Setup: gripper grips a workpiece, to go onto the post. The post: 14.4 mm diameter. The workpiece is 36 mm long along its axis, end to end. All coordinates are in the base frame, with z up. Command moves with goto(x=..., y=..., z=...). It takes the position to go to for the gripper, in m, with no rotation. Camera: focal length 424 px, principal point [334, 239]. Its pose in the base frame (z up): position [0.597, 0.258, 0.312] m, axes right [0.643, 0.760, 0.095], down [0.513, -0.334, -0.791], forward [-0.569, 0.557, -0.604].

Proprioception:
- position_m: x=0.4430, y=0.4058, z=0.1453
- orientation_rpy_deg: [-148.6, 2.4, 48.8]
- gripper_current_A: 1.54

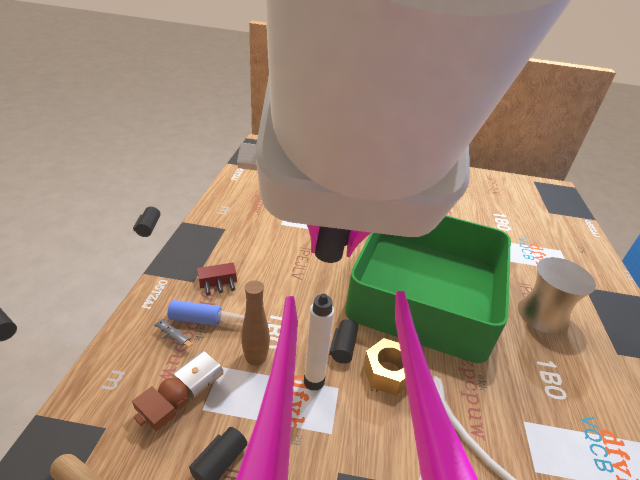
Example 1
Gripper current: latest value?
1.54 A
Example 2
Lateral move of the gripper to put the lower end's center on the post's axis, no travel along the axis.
goto(x=0.4429, y=0.4057, z=0.1453)
